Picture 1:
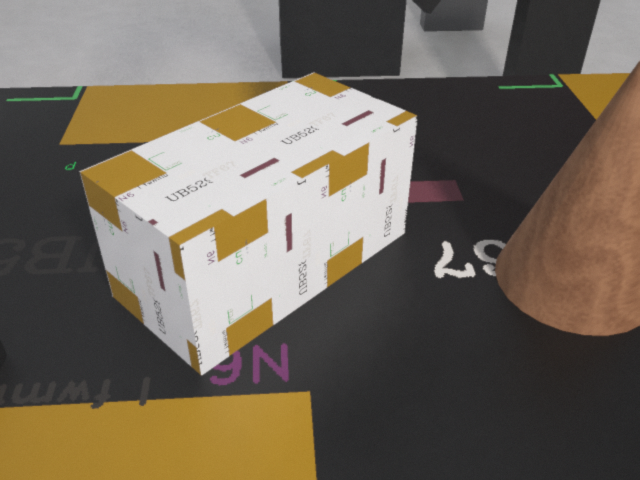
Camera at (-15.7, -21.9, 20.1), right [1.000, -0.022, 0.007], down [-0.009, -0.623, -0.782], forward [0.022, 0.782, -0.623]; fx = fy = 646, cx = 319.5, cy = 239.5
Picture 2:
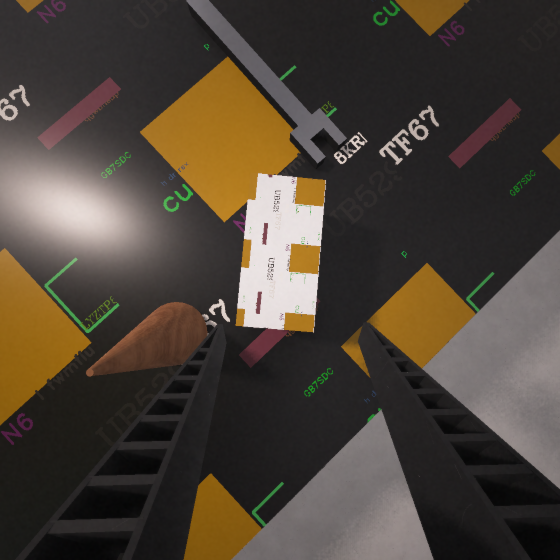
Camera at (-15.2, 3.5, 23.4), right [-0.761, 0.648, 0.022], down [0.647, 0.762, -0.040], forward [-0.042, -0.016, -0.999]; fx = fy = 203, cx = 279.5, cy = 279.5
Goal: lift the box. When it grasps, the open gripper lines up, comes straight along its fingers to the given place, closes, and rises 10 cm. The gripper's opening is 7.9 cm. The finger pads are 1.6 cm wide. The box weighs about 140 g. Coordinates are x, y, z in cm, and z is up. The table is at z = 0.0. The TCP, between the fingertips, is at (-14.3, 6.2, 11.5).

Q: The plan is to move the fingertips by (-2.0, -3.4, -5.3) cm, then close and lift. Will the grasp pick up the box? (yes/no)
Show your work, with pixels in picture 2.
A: Open fingertips: (233, 273) and (326, 272)
Their height above the table: 6.2 cm
Way in: clear.
The fingers overlap it by 1.1 cm from their tips.
Width at the pads: 6.5 cm
Once gripped, the pads press on it about 10° from head-on.
Weight: about 140 g
Center of mass: (280, 257)
The pads can hold that.
Answer: yes

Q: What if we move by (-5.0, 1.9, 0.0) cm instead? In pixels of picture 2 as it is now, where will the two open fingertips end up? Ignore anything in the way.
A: (312, 302) and (444, 300)

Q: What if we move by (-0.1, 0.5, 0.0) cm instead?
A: (231, 339) and (367, 337)

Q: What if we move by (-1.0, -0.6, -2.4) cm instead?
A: (238, 309) and (351, 308)

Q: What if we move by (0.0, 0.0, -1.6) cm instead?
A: (230, 328) and (350, 326)
